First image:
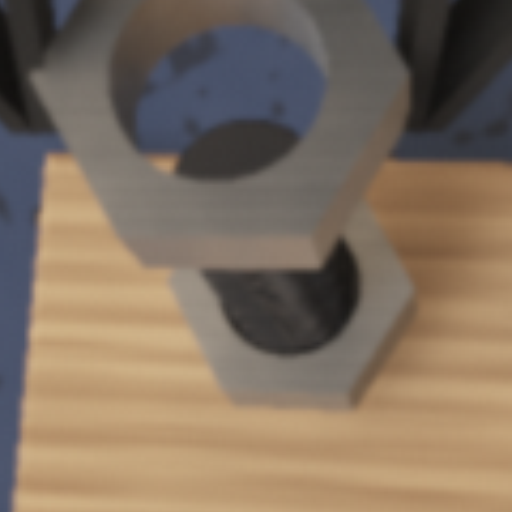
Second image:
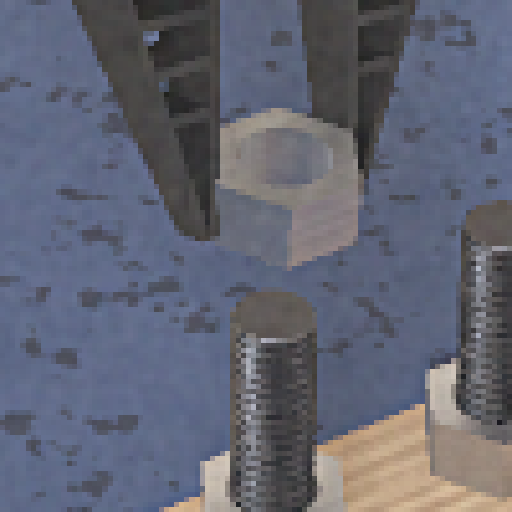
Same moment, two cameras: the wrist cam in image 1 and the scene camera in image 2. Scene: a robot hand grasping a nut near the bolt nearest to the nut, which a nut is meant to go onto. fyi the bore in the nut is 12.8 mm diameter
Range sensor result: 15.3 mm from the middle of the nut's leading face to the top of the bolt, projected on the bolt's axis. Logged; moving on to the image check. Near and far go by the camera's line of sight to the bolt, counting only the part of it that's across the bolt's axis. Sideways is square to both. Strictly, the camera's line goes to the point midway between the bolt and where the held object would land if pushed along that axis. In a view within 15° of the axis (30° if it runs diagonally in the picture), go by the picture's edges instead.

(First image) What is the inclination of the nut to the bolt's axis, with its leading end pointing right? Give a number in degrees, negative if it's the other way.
0
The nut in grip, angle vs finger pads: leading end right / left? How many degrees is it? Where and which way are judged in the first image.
Right, 6 degrees
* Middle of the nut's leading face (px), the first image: (235, 120)
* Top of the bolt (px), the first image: (244, 193)
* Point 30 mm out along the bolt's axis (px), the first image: (174, 48)
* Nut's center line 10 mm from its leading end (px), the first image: (217, 75)
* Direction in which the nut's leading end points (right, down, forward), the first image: [0.12, 0.21, 0.97]
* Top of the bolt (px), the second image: (273, 314)
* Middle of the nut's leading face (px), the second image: (280, 218)
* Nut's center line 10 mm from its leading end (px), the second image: (284, 158)
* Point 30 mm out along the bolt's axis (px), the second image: (274, 133)
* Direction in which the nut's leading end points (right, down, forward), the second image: [-0.02, 0.83, 0.55]
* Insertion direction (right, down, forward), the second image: [0.03, 0.85, 0.53]
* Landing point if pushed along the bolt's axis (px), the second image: (279, 308)
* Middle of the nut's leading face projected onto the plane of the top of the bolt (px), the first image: (263, 186)
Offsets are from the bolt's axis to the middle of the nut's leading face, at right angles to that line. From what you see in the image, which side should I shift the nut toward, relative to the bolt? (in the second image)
The left
